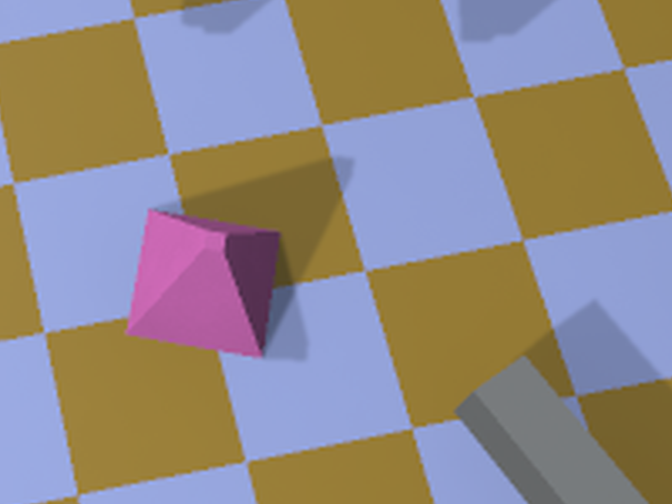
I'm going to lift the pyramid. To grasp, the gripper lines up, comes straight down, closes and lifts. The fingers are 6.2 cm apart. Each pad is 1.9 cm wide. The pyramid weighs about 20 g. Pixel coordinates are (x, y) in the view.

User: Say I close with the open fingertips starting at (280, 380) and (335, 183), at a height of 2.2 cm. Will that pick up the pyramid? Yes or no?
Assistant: No
